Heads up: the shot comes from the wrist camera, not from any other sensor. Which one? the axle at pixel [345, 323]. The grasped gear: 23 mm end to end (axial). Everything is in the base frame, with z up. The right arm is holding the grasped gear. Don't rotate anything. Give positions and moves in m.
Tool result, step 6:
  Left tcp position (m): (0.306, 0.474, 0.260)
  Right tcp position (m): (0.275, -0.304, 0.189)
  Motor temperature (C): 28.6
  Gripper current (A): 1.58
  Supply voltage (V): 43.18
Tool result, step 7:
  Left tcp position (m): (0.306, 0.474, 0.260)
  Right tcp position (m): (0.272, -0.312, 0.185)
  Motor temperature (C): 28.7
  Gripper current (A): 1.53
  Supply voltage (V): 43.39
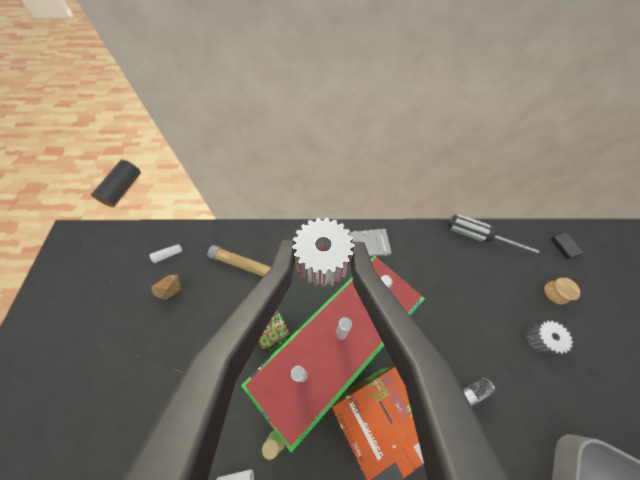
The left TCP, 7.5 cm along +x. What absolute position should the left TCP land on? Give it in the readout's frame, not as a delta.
(0.381, 0.474, 0.260)

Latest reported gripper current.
1.53 A
